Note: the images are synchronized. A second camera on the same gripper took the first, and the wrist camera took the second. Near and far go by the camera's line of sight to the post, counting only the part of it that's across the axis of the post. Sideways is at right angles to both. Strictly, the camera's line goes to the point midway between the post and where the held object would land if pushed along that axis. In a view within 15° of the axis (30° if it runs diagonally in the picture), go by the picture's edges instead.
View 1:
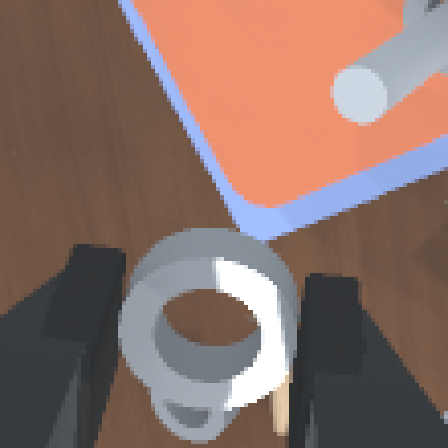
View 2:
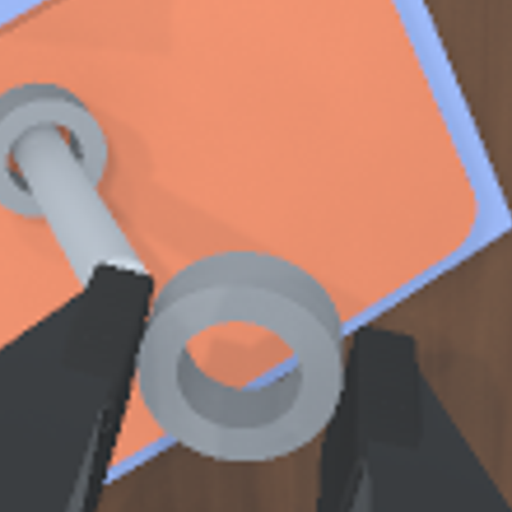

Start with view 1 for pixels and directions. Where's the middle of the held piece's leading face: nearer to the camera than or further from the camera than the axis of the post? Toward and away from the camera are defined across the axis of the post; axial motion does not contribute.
further
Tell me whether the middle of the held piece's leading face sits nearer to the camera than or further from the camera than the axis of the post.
further
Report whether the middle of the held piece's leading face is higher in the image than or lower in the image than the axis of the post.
lower
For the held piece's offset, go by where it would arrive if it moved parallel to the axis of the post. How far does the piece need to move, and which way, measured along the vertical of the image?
9.3 mm toward the top
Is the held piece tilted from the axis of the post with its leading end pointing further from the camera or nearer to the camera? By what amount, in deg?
further, 19 degrees
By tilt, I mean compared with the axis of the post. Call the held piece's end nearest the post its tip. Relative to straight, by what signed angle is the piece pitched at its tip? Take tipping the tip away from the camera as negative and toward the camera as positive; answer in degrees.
-19°
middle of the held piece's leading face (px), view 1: [213, 302]
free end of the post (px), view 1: [359, 95]
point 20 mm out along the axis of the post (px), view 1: [296, 141]
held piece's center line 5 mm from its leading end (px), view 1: [209, 323]
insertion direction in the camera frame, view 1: [0.49, -0.25, 0.83]
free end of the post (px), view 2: [118, 286]
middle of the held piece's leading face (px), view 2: [245, 337]
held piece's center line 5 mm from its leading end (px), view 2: [241, 361]
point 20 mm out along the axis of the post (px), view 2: [164, 363]
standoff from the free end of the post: 39.2 mm
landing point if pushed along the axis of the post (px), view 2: [137, 186]
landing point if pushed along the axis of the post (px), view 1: [347, 187]
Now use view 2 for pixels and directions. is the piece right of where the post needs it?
yes
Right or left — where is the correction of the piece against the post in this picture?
Left
